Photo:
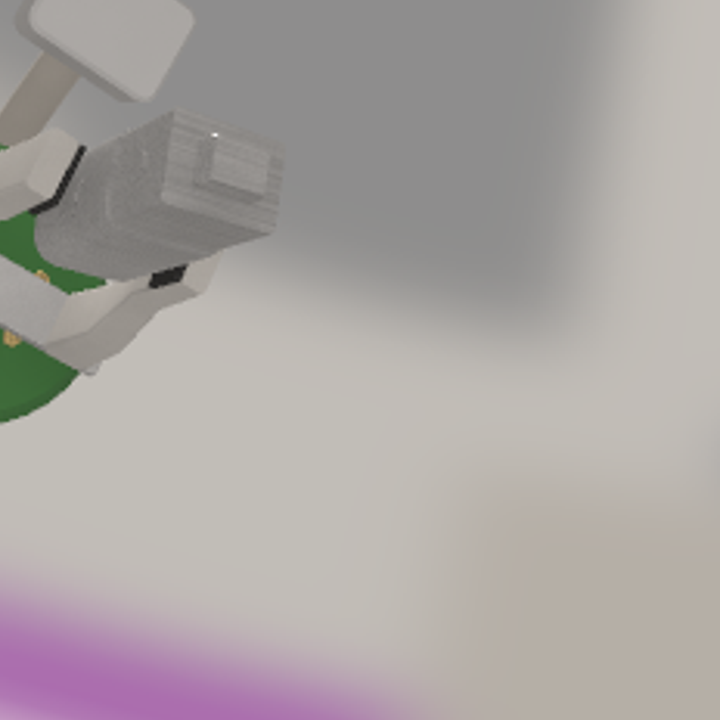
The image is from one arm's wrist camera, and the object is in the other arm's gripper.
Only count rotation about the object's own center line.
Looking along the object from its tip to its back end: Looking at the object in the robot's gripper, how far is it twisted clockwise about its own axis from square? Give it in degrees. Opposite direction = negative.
-17.2
